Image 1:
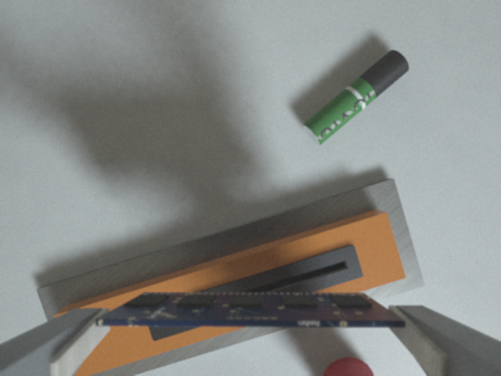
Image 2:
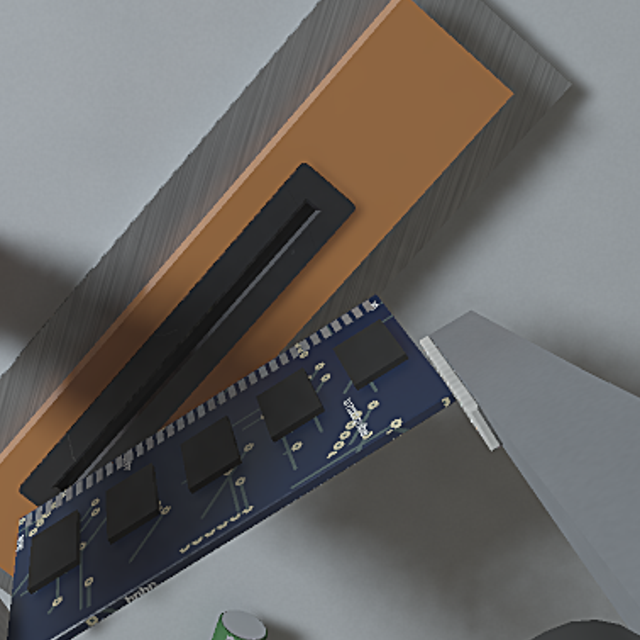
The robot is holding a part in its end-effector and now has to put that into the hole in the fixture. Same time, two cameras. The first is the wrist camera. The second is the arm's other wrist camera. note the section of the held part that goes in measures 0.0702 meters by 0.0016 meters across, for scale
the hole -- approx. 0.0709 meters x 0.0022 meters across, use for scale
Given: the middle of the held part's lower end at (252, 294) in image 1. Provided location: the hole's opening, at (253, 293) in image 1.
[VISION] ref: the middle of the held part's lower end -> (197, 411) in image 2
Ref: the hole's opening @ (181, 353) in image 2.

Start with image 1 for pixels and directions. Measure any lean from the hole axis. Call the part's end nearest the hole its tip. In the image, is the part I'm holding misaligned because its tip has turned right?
Yes
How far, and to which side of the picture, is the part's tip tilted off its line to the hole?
2° to the right
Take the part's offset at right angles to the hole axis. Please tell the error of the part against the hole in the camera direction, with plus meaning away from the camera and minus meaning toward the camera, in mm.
-5.4 mm
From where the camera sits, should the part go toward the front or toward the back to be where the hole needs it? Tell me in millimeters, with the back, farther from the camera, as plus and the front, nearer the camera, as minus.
+5.4 mm
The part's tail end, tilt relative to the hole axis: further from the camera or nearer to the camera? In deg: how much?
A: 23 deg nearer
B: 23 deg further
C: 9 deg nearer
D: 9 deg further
C
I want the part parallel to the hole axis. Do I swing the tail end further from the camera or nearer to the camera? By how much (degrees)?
9 deg further
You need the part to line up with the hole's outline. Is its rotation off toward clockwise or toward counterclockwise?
It's off toward clockwise.
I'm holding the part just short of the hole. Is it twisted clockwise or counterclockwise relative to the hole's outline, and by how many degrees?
Clockwise, 17 degrees.
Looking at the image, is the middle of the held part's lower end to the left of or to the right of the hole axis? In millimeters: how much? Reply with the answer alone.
0.1 mm left
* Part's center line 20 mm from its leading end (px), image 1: (250, 308)
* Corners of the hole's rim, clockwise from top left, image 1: (162, 318), (342, 262), (344, 268), (164, 323)
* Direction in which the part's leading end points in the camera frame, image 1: [0.04, 0.10, 0.99]
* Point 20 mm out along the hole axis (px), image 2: (178, 392)
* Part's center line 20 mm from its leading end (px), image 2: (212, 475)
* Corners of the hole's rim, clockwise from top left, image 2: (303, 206), (313, 214), (67, 492), (58, 484)
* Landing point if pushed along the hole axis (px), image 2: (199, 376)
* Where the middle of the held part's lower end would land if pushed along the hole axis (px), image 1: (252, 278)
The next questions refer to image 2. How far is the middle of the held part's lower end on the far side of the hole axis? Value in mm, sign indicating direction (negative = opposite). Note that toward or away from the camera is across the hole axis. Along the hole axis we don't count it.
+4.1
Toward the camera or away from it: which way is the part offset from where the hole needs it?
Away
